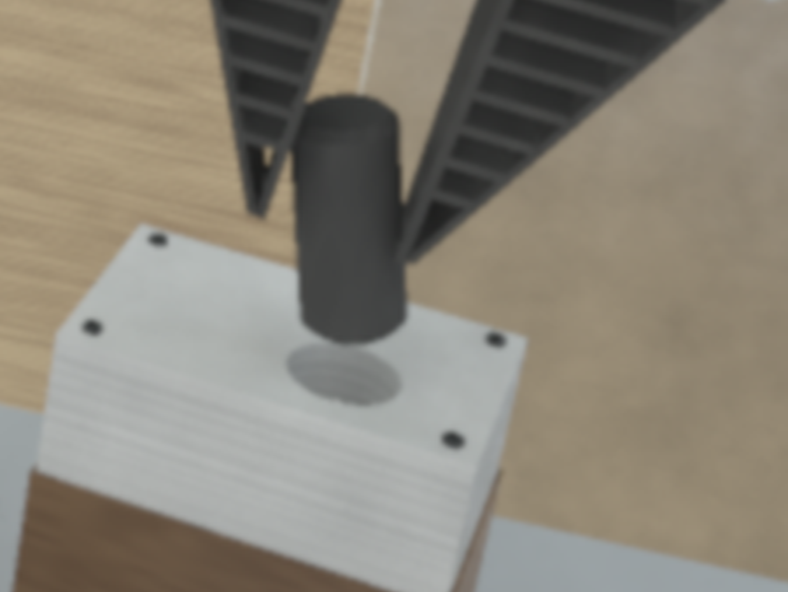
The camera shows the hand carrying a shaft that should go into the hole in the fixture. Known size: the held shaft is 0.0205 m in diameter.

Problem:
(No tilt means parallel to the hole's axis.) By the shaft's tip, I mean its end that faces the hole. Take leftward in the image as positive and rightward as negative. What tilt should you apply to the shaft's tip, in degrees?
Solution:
12°
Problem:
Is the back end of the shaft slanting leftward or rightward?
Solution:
It slants leftward.
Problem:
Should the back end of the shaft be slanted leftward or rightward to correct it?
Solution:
It should be slanted rightward.
